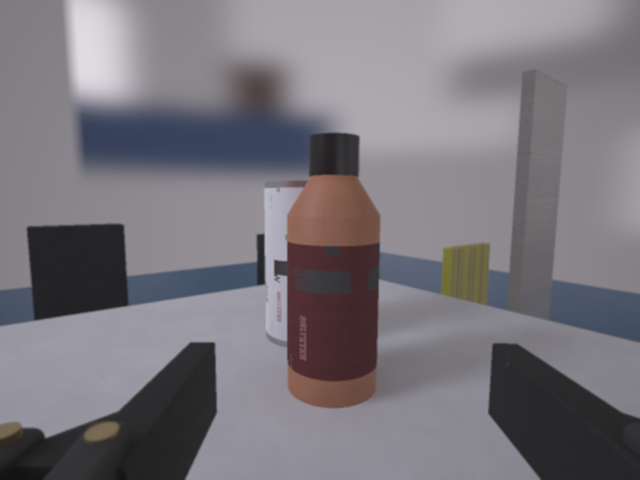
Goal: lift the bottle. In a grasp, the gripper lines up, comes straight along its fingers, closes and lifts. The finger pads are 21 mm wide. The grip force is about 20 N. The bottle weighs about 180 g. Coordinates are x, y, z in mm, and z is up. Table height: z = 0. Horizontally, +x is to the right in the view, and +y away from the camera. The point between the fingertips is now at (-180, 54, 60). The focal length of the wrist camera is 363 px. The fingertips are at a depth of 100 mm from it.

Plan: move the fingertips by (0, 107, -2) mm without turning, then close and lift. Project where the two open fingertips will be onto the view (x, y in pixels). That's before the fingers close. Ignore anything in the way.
(269, 289) and (402, 290)

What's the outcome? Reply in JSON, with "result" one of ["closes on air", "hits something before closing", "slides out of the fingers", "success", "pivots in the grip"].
{"result": "success"}
